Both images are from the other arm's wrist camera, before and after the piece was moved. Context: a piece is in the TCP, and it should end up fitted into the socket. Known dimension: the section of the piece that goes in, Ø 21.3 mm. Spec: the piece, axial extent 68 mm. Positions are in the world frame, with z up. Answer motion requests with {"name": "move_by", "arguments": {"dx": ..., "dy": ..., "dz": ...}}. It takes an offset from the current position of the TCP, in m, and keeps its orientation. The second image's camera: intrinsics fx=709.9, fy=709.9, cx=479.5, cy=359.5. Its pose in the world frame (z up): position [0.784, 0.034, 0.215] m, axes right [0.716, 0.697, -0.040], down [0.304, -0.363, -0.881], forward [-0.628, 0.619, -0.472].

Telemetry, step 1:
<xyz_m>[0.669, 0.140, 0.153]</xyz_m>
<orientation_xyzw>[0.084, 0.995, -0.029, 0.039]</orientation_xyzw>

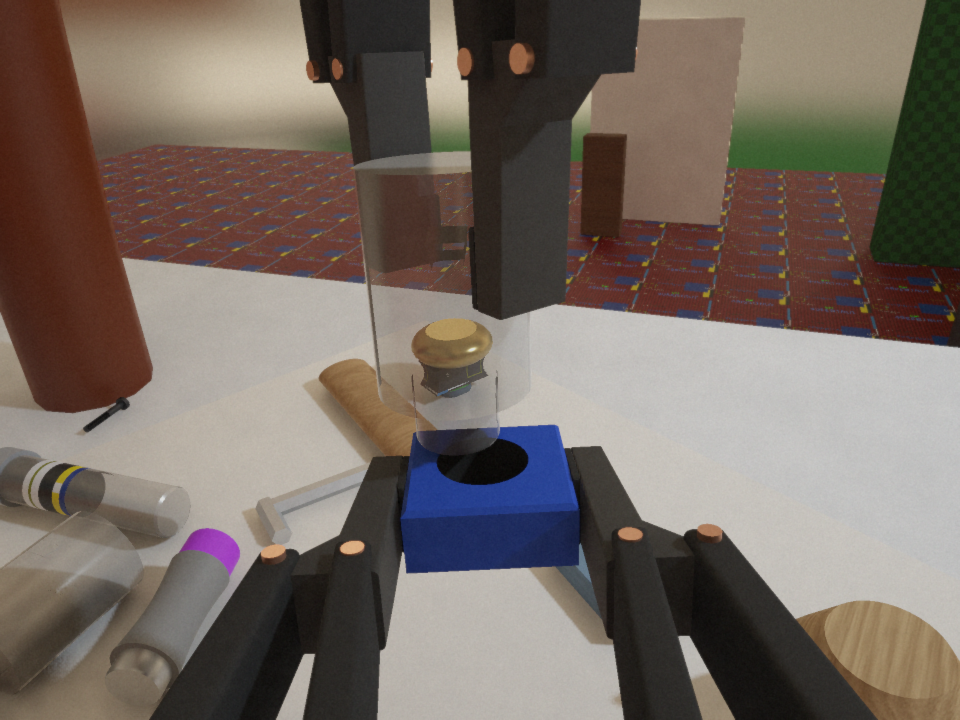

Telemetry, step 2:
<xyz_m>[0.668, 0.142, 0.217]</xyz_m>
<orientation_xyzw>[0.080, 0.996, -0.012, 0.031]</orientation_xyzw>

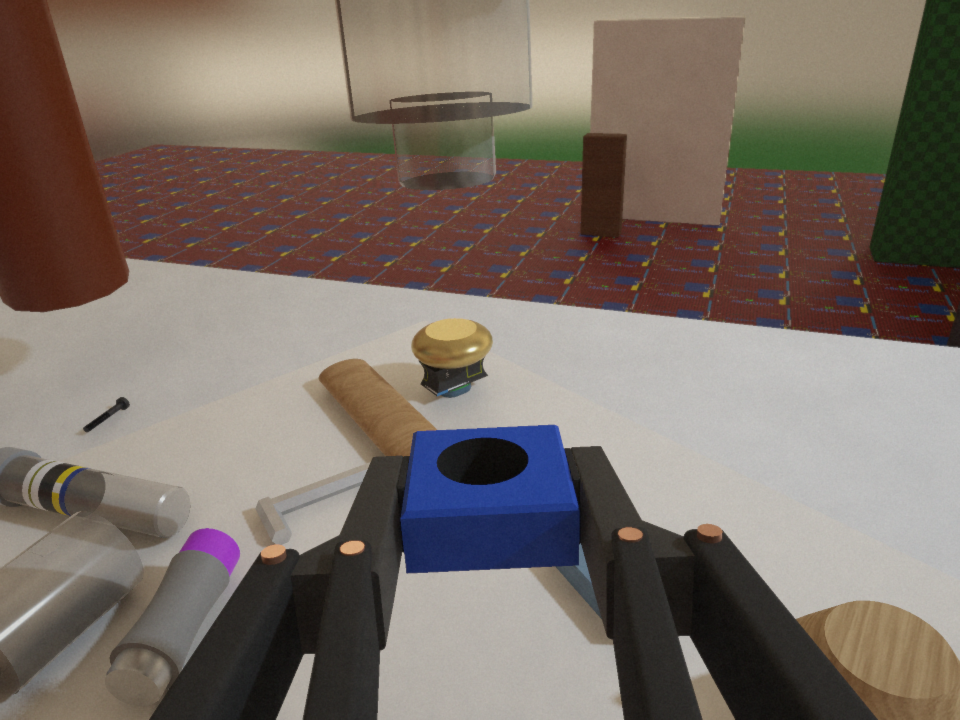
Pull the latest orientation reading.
[0.080, 0.996, -0.012, 0.031]
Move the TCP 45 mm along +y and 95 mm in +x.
{"name": "move_by", "arguments": {"dx": 0.095, "dy": 0.045, "dz": 0.000}}
